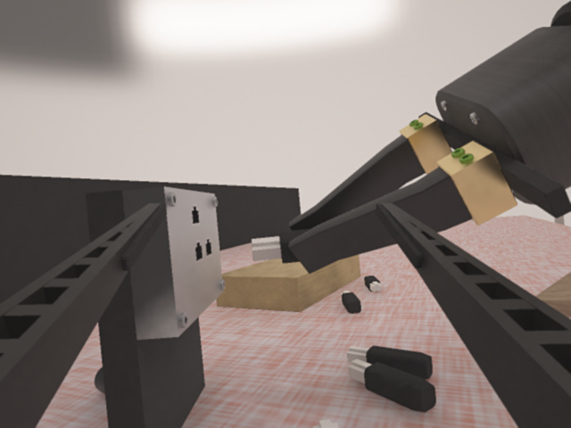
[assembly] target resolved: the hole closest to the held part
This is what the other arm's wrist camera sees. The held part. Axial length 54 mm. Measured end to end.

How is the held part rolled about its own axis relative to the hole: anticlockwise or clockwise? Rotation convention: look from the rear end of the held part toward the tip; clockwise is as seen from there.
anticlockwise
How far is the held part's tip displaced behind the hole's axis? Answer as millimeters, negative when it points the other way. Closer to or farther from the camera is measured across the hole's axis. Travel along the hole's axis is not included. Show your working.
Tip at [252, 250], hole at [199, 252]
Gap along the axis ≈ 29.4 mm
Pushed straight in, it lands at [198, 255]
Its miss has a component of 0.5 px toward the viewer
Scale that way ≈ 0.54 px/mm
Offset = 0.5 / 0.54 = 0.9 mm
=> -0.9
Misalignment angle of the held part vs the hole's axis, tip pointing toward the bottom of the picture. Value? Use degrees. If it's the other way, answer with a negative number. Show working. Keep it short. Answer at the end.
Tip at [252, 250]
10 mm back along its center line: [271, 248]
If it were straight, that would be at [271, 248]
The difference has a component of 0.3 px toward the top of the picture
At about 1.88 px/mm, that's 0.3 / 1.88 = 0.2 mm
Its rear end leans asin(0.2 / 10) = 1° that way, so its tip points toward the bottom of the picture
=> 1
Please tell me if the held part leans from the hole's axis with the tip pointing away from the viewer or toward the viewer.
toward
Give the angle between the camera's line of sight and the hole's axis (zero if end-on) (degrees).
73°
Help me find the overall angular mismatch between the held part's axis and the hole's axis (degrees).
5°
